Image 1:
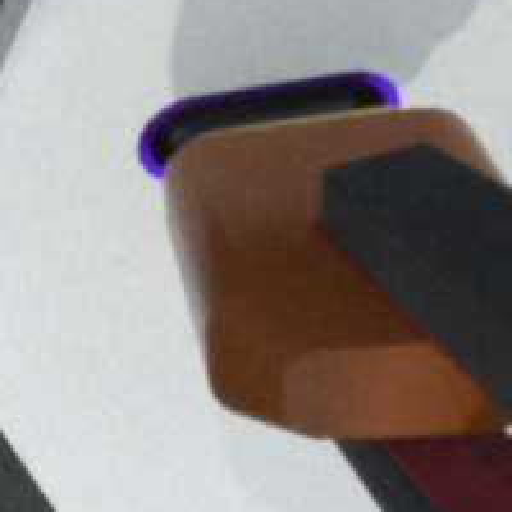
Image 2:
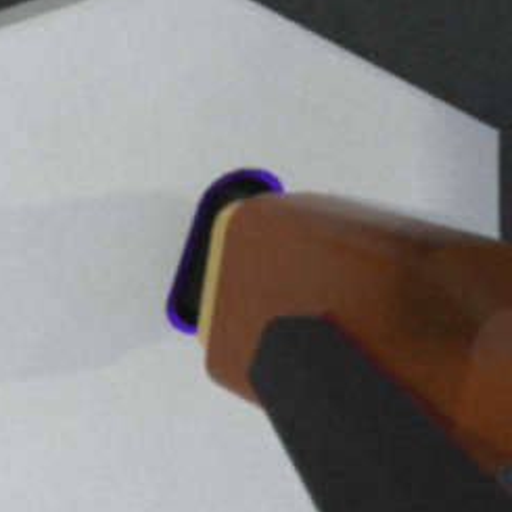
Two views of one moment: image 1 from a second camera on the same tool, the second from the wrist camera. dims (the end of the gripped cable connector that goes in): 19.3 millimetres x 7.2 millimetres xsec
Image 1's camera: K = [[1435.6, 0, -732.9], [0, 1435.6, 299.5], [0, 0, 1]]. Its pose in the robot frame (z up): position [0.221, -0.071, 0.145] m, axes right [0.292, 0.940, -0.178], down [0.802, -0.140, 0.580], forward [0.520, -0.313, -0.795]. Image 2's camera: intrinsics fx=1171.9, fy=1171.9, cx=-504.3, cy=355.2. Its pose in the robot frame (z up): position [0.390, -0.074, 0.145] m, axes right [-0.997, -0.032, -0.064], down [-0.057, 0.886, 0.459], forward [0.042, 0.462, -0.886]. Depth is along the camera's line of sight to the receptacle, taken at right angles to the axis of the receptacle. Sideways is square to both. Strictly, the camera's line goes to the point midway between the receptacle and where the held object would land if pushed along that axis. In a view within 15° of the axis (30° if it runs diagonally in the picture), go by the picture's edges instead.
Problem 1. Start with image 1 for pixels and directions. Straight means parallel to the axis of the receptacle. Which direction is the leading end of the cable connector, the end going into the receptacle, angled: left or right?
right

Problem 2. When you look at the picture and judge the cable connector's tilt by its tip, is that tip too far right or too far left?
The tip is too far right.
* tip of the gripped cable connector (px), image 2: (234, 278)
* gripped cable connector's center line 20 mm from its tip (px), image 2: (354, 326)
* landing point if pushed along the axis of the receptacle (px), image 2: (216, 264)
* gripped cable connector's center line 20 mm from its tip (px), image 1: (346, 258)
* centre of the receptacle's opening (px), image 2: (223, 254)
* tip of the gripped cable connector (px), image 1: (297, 151)
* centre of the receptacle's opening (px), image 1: (265, 128)
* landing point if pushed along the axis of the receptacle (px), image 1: (280, 129)
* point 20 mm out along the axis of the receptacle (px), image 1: (352, 241)
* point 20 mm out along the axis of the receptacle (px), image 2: (314, 326)

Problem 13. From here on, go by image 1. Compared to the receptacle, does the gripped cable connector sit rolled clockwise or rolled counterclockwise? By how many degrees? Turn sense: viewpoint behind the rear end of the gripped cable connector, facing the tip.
4° counterclockwise

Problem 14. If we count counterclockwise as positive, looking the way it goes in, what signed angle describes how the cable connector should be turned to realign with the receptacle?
-4°

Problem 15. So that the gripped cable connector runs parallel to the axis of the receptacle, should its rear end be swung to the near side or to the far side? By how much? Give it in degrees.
9° to the far side
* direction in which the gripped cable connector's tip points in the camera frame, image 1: [0.35, -0.53, 0.77]
